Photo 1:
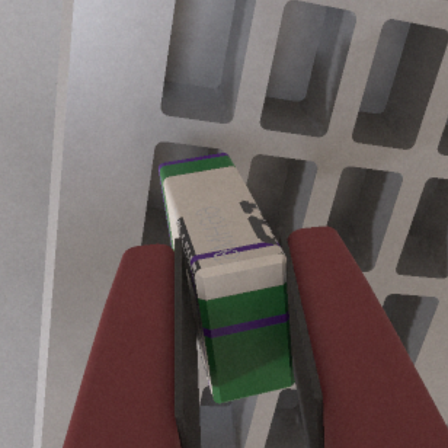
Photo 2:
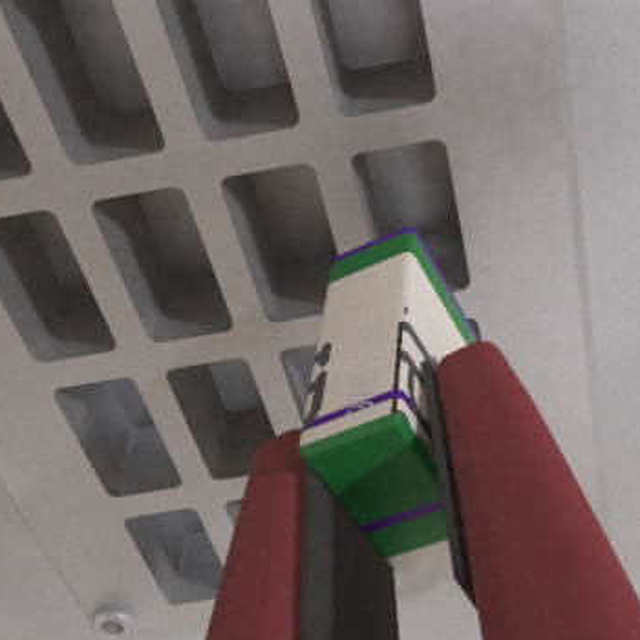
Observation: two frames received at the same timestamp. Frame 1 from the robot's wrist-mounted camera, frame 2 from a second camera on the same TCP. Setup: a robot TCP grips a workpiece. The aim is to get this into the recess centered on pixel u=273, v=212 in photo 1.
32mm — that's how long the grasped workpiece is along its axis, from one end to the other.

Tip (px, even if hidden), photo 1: (201, 215)
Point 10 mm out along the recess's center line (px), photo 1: (285, 242)
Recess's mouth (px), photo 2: (288, 247)
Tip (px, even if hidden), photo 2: (411, 303)
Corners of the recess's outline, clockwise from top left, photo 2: (216, 178), (312, 161), (353, 309), (267, 324)
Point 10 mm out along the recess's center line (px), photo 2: (281, 289)
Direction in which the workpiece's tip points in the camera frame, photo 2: [-0.01, -0.68, 0.74]
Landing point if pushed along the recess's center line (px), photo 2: (409, 256)
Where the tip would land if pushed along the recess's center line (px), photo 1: (194, 181)
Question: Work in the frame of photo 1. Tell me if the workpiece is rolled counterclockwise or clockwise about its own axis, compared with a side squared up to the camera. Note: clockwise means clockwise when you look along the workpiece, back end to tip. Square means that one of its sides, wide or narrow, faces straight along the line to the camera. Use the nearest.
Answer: Clockwise
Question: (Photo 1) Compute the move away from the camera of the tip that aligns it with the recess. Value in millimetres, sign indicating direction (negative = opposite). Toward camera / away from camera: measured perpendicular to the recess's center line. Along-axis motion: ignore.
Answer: 9.7
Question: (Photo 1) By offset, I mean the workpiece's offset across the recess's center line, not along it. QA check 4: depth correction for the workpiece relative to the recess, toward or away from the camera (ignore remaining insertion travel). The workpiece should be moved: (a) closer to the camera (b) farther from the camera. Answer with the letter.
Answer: b
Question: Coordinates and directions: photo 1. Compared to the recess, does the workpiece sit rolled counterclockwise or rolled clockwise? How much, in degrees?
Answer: Counterclockwise, 16 deg
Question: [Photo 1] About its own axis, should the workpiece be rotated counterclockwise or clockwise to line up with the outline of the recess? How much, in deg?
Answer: Clockwise, 16 deg
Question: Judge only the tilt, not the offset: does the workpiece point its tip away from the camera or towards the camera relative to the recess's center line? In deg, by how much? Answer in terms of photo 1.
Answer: Away, 1 deg
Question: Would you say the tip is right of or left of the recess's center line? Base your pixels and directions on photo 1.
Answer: Left
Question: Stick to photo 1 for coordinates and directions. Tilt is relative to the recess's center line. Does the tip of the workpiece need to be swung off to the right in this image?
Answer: Yes.
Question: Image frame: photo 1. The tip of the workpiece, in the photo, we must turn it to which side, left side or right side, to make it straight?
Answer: right
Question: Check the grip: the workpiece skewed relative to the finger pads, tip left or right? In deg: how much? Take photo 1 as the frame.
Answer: Left, 9 deg
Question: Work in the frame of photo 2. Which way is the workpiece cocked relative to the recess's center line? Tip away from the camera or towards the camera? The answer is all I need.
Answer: Towards
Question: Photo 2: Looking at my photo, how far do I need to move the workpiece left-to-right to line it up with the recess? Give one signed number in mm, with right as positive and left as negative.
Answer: -14.7 mm
